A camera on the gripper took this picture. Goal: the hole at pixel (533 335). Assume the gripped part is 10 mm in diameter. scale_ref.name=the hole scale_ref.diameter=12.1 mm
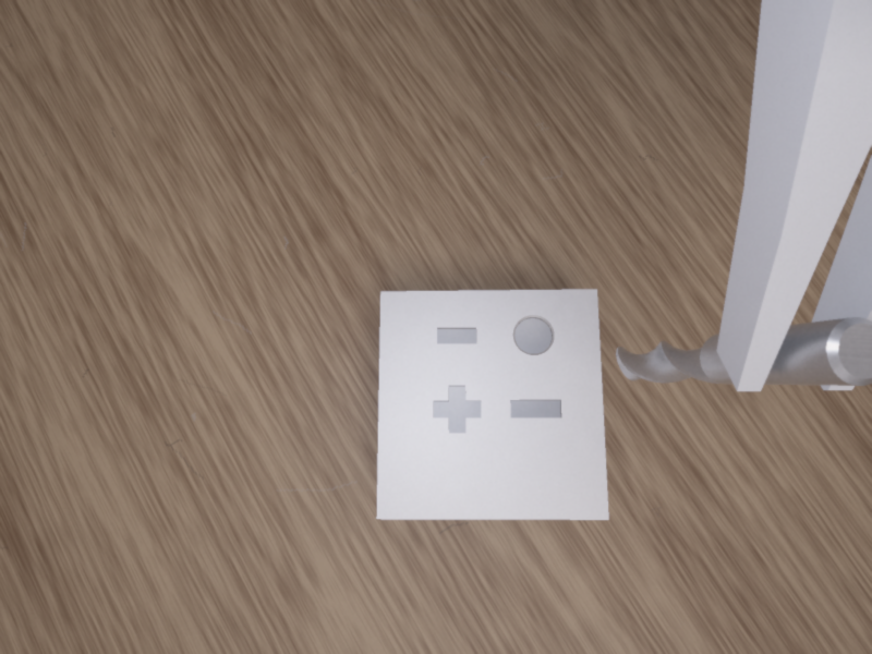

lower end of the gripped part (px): (626,363)
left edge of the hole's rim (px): (514,335)

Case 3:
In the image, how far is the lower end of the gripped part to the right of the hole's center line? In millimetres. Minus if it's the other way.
20.9

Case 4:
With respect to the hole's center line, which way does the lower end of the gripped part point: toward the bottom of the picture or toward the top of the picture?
up

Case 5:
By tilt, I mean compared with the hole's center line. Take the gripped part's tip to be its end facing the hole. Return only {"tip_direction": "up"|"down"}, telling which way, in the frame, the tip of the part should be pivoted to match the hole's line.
{"tip_direction": "down"}
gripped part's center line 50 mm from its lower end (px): (732,358)
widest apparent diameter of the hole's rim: 38 px
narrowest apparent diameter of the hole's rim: 36 px
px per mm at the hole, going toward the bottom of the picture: 3.1

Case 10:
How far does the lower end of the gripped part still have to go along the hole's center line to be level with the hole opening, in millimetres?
Can't tell exactly from nearly end-on: about 20 to 43 mm. A look from the side would settle it.

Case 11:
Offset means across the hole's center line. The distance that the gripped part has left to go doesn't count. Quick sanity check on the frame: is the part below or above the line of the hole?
Below

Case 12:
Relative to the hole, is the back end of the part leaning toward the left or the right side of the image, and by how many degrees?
Toward the right side, 9.7 degrees

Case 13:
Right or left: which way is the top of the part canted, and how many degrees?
Right, 9.7 degrees
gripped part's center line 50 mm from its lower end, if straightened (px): (687,324)
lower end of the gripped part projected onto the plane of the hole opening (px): (601,379)
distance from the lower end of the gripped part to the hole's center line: 25.5 mm
